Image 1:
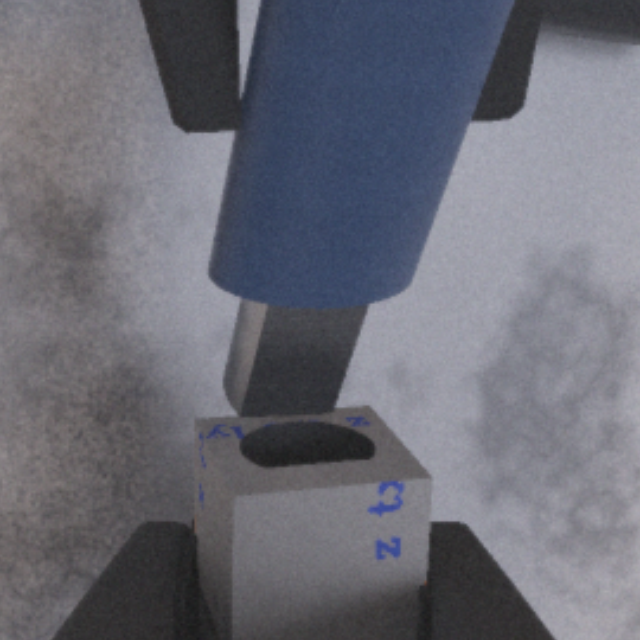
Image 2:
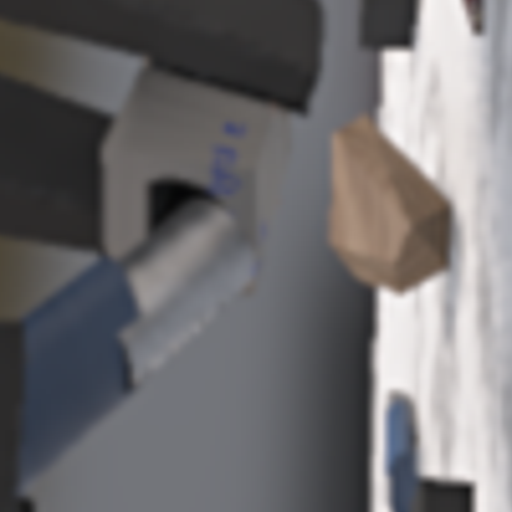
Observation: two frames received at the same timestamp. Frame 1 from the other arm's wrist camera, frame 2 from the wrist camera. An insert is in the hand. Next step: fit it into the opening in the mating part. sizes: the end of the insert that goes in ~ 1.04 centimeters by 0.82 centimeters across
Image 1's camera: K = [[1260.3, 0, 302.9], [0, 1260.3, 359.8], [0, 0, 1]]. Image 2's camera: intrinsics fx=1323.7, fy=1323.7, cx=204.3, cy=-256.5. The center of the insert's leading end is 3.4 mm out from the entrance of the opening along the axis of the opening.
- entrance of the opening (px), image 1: [307, 446]
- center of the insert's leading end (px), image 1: [279, 391]
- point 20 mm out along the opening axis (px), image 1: [313, 220]
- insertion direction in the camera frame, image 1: [-0.02, 0.94, 0.33]
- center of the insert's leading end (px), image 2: [218, 241]
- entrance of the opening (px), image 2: [179, 222]
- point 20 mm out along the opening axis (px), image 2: [128, 364]
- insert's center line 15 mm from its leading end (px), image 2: [116, 327]
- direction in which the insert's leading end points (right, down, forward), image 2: [0.67, -0.31, 0.67]
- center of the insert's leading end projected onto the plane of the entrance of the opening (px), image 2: [225, 220]
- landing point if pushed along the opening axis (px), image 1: [278, 426]

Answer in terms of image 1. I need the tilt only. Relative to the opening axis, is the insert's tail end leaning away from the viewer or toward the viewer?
toward

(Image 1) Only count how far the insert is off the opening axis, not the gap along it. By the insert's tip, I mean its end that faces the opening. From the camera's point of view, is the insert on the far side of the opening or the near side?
The far side

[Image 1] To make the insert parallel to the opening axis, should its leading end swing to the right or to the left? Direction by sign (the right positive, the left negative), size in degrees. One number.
10

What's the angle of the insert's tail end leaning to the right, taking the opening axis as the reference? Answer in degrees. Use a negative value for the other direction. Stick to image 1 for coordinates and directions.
10
